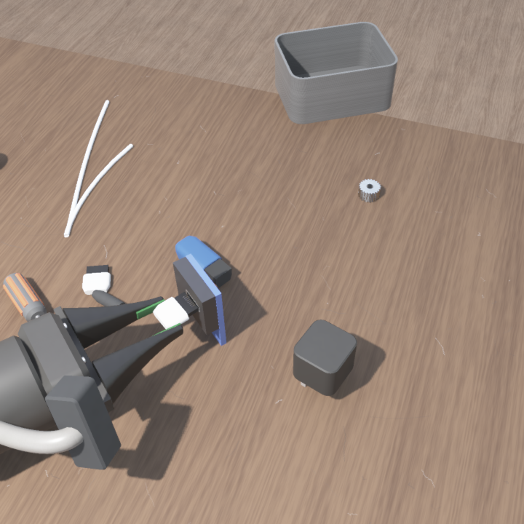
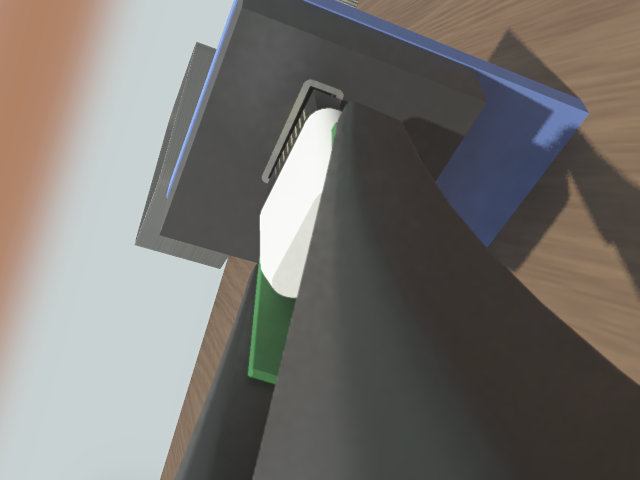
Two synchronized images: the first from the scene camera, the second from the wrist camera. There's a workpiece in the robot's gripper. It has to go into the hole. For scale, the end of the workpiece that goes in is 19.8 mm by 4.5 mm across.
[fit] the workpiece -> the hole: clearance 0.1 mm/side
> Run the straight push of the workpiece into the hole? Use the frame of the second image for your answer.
No. Swing the workpiece's tail end 3 deg left and 5 deg farther from the camera, pivoting on its tip. Turn it 3 deg counterclockwise, as seen from its tail end. Then push it straight in.
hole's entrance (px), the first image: (192, 300)
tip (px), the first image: (191, 301)
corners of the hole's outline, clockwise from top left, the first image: (186, 290), (198, 307), (199, 310), (187, 294)
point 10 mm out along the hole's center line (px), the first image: (181, 306)
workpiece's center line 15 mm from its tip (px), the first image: (175, 310)
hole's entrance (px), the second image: (300, 138)
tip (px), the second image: (301, 142)
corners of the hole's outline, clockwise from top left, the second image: (310, 85), (337, 95), (292, 186), (267, 178)
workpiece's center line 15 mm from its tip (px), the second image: (306, 189)
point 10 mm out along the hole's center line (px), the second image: (301, 172)
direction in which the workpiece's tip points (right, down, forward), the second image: [-0.08, -0.59, 0.80]
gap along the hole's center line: 1.1 mm
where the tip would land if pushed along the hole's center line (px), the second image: (301, 138)
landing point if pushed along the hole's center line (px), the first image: (192, 300)
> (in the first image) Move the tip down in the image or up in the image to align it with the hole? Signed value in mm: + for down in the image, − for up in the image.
0.0
